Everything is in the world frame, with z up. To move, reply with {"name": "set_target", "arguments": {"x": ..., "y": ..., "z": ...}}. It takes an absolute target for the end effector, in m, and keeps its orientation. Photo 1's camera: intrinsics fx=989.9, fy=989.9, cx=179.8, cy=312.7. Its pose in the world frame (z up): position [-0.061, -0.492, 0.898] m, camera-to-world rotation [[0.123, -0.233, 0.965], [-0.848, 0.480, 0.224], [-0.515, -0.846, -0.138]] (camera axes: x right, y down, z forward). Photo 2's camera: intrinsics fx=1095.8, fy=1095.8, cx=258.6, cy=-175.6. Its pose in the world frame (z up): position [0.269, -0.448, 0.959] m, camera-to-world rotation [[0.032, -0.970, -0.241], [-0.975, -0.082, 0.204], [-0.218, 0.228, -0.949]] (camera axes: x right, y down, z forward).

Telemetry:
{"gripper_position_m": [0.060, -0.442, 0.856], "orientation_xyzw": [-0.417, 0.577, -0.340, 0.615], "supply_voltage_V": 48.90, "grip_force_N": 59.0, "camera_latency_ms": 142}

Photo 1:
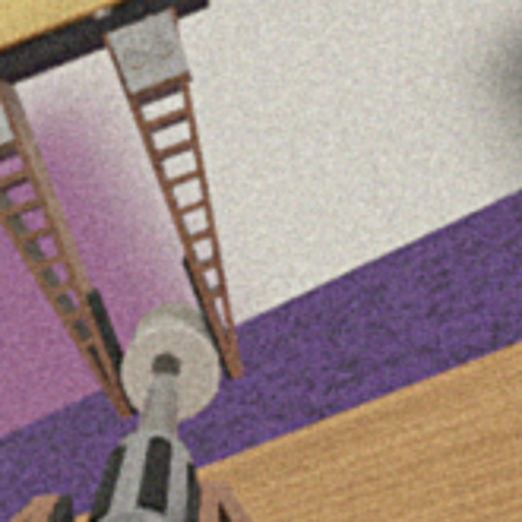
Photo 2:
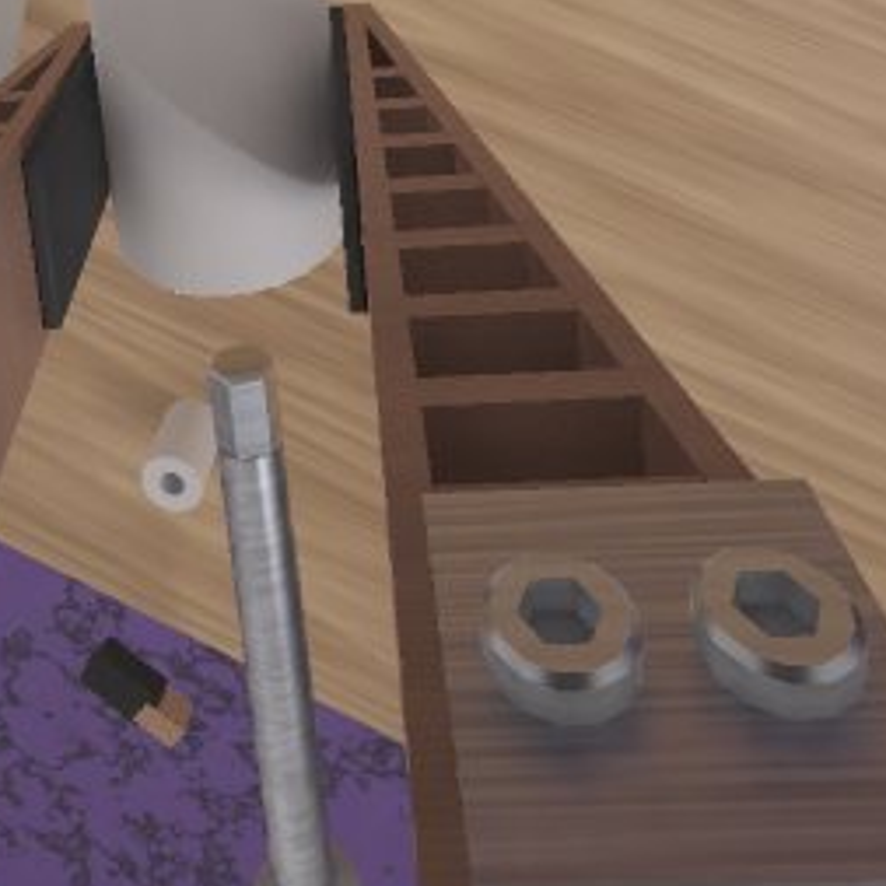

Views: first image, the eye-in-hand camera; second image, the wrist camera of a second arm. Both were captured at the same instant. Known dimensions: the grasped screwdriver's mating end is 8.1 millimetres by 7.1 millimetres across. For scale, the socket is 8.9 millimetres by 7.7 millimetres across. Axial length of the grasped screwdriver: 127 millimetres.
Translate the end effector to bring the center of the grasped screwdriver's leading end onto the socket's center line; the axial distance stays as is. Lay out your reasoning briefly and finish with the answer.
Now at [0.060, -0.442, 0.856]
Move by [0.000, -0.001, 0.002]
x: 0.060 + 0.000 = 0.060
y: -0.442 - 0.001 = -0.443
z: 0.856 + 0.002 = 0.858
Answer: {"name": "set_target", "arguments": {"x": 0.060, "y": -0.443, "z": 0.858}}
